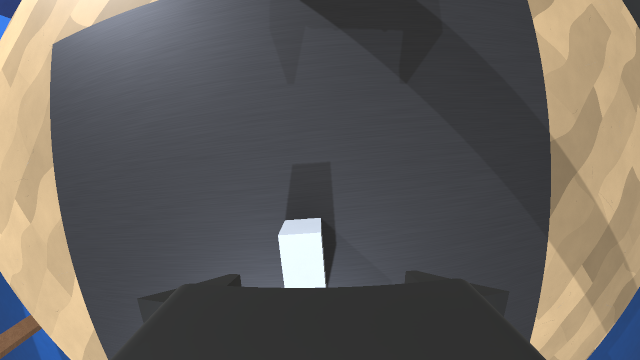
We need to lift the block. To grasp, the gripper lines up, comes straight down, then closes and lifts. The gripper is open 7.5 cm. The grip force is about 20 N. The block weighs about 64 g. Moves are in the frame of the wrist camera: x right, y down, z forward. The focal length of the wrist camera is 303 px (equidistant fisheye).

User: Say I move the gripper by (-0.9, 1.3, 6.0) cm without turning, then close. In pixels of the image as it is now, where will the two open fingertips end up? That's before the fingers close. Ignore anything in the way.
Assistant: (251, 273) and (366, 272)

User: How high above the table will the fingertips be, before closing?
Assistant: 4.6 cm

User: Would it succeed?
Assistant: No

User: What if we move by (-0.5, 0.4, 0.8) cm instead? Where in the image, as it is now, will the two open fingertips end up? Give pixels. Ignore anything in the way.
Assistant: (236, 288) and (389, 286)

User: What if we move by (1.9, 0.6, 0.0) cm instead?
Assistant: (282, 301) and (441, 292)

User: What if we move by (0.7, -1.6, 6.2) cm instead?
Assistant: (274, 231) and (390, 228)

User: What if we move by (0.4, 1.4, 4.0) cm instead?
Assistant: (266, 285) and (392, 282)

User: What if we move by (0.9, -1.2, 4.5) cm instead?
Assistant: (274, 241) and (399, 238)

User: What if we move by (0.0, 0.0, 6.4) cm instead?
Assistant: (265, 253) and (379, 251)
